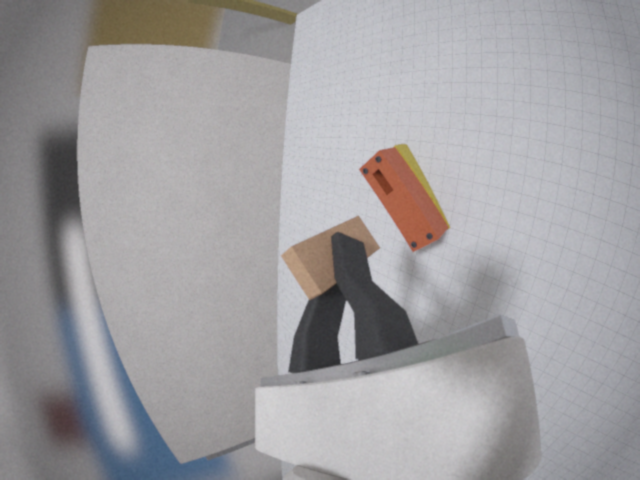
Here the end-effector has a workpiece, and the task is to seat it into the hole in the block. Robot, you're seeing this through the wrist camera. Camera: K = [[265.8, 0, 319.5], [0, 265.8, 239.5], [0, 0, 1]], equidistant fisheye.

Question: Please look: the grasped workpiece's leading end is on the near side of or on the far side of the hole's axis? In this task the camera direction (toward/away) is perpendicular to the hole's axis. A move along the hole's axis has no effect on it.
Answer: near side
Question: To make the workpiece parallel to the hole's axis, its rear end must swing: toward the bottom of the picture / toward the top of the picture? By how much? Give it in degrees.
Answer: 2° down
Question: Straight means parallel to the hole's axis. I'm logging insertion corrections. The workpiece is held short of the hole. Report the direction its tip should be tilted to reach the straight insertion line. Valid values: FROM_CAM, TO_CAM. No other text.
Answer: TO_CAM
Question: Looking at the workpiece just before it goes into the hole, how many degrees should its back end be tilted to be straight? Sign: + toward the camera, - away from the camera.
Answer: -9°
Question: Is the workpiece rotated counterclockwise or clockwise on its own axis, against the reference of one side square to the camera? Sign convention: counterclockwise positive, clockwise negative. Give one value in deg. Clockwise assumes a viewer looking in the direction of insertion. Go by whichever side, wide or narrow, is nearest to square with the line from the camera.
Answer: 3
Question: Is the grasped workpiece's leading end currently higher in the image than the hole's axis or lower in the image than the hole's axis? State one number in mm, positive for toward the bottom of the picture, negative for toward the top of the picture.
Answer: 25.4
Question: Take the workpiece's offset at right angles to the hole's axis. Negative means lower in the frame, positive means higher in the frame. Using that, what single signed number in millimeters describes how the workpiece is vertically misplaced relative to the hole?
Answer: -25.4 mm
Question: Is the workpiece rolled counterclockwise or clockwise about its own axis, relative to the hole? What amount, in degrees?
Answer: 1° counterclockwise
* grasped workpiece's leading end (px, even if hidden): [365, 234]
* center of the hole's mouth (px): [382, 182]
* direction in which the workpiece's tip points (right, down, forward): [0.59, -0.29, 0.75]
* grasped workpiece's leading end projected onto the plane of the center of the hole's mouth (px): [420, 199]
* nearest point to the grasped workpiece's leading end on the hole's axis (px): [318, 208]
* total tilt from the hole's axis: 9°
